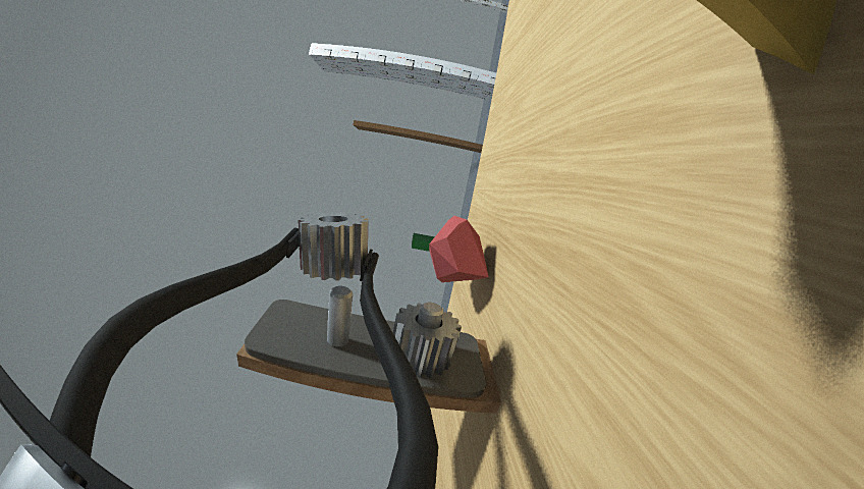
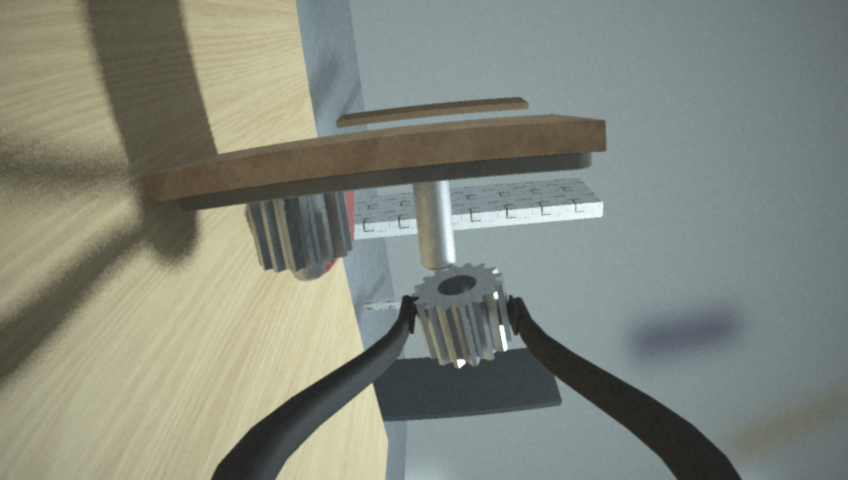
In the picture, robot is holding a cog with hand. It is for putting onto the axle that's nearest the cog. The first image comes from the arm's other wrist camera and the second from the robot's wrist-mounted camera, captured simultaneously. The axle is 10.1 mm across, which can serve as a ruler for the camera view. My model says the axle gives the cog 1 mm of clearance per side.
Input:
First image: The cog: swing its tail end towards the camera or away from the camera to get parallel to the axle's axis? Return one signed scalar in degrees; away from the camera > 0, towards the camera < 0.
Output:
-6

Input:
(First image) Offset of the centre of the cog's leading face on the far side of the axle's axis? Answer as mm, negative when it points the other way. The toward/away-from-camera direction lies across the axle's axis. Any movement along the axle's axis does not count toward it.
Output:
4.4

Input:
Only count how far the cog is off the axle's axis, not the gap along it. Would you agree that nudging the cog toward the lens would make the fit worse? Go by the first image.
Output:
No

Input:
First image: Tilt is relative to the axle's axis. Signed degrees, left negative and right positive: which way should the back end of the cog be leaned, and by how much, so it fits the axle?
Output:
+6°

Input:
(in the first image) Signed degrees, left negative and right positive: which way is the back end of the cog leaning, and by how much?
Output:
-6°
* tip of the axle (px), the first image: (341, 290)
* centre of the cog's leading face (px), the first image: (334, 267)
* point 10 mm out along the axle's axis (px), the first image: (343, 269)
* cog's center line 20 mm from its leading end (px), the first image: (333, 220)
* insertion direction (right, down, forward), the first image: [-0.20, 0.92, 0.34]
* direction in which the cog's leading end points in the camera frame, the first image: [-0.07, 0.96, 0.28]
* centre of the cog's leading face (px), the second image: (456, 284)
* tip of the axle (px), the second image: (438, 265)
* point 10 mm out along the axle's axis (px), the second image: (441, 296)
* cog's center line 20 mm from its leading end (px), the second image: (469, 337)
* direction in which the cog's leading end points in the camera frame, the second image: [-0.23, -0.90, -0.36]
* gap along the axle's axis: 8.2 mm
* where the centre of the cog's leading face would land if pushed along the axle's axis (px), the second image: (454, 259)
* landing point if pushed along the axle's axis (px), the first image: (332, 284)

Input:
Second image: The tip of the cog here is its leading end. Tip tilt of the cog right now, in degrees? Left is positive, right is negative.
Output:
+7°

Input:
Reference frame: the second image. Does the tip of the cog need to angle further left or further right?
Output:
Further right
